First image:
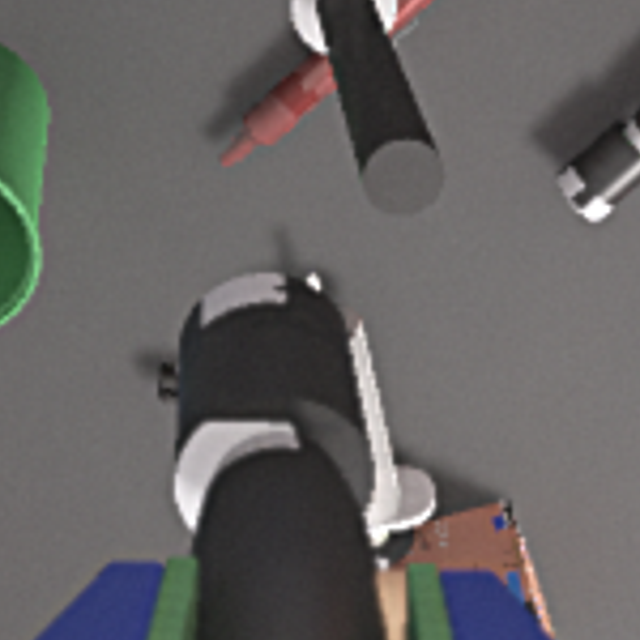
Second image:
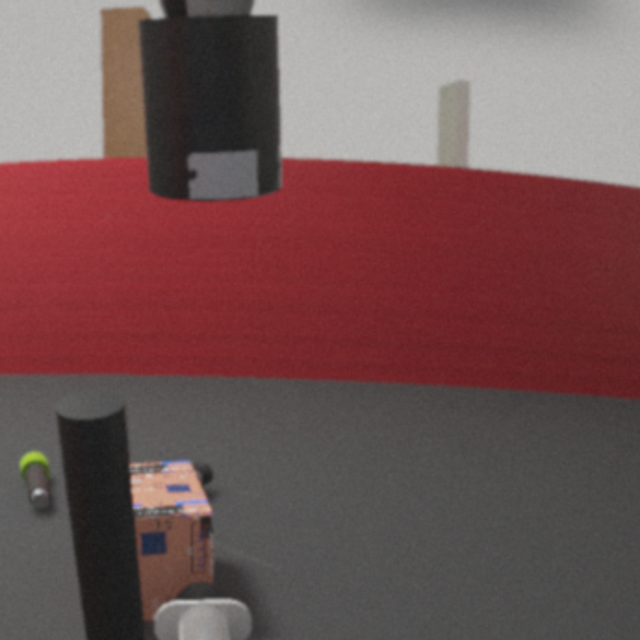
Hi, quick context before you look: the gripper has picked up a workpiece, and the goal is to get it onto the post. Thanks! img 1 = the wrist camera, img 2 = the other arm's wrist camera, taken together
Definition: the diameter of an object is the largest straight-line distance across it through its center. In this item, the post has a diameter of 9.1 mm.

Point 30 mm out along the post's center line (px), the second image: (67, 174)
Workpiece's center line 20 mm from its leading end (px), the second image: (208, 23)
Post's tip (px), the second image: (90, 404)
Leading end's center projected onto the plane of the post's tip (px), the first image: (254, 224)
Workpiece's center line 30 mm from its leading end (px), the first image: (282, 559)

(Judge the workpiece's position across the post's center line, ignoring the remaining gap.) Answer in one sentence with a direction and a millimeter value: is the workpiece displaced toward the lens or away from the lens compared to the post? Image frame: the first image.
It is displaced 1.7 mm away from the lens.

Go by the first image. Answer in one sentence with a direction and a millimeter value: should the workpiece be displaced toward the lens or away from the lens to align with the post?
It should be displaced 1.7 mm toward the lens.
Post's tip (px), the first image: (403, 178)

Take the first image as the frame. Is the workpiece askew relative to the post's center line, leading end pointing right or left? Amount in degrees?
0°
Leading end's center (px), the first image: (264, 348)
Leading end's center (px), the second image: (215, 188)
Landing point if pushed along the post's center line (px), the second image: (222, 391)
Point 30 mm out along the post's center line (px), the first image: (449, 310)

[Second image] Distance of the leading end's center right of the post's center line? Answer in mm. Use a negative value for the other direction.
17.1

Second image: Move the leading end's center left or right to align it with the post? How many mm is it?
Left, 17.1 mm
